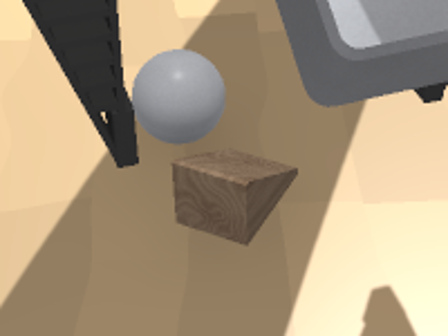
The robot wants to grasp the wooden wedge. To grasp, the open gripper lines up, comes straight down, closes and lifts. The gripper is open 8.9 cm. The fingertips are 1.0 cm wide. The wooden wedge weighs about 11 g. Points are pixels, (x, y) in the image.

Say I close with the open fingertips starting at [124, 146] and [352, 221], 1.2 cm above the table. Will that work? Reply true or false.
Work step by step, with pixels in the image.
Way in: clear.
The fingers overlap it by 1.0 cm from their tips.
Width at the pads: 2.7 cm
Once gripped, the pads press on it head-on.
Weight: about 11 g
Center of mass: [230, 187], 0.0 cm horizontally from the middle of where it's gripped
The pads can hold that.
Answer: true
